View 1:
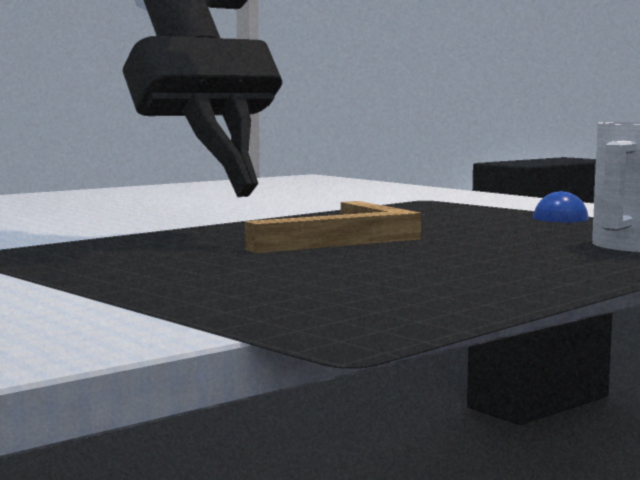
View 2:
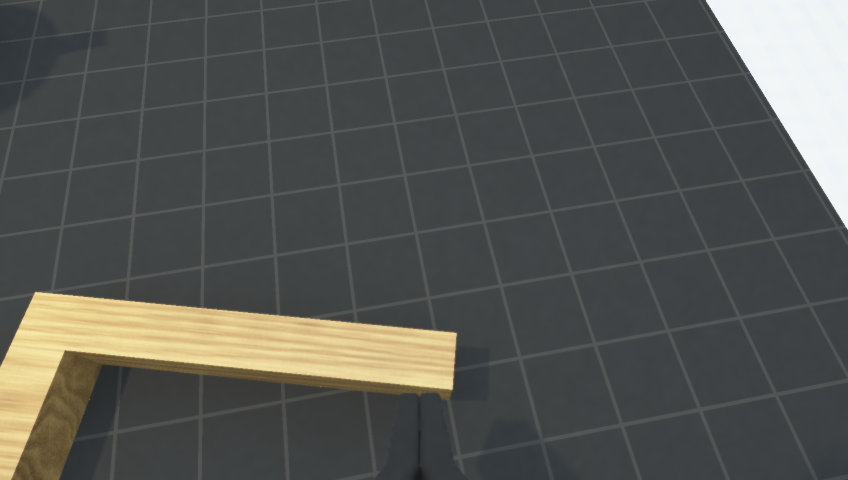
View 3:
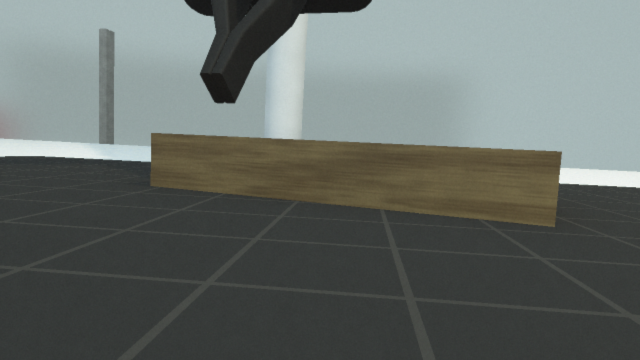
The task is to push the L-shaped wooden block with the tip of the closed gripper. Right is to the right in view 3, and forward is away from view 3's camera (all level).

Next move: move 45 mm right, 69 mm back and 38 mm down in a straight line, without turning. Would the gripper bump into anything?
Yes
